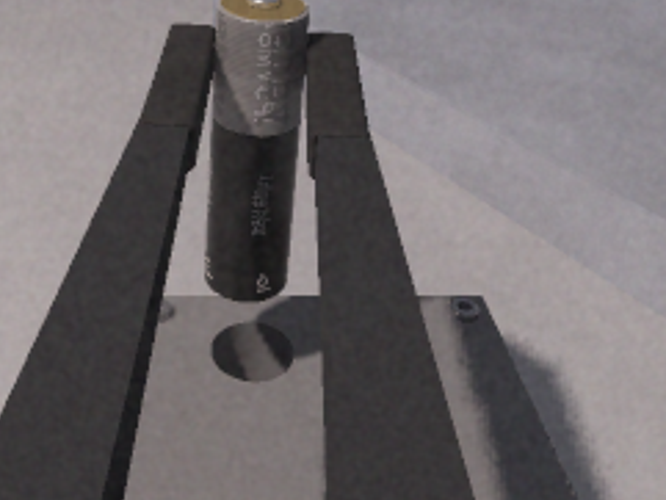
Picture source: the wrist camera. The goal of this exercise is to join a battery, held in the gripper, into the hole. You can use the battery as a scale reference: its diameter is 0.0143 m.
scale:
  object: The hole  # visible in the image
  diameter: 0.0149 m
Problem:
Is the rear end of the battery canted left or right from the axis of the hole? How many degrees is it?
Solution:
0.7° right
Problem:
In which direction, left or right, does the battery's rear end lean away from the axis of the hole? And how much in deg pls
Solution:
0.7° right
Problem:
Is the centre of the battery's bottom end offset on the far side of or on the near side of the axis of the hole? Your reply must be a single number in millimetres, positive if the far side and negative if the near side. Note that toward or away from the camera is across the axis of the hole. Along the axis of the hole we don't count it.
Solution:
-1.1
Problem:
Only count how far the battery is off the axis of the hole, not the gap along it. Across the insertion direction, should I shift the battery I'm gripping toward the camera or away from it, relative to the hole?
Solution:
I should shift it away from the camera.
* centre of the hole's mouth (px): [252, 350]
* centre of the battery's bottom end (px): [245, 276]
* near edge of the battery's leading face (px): [243, 304]
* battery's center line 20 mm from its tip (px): [252, 174]
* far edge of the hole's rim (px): [253, 322]
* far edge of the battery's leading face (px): [247, 251]
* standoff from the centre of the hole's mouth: 16.5 mm
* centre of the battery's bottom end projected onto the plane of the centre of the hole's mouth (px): [241, 354]
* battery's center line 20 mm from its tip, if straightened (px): [250, 174]
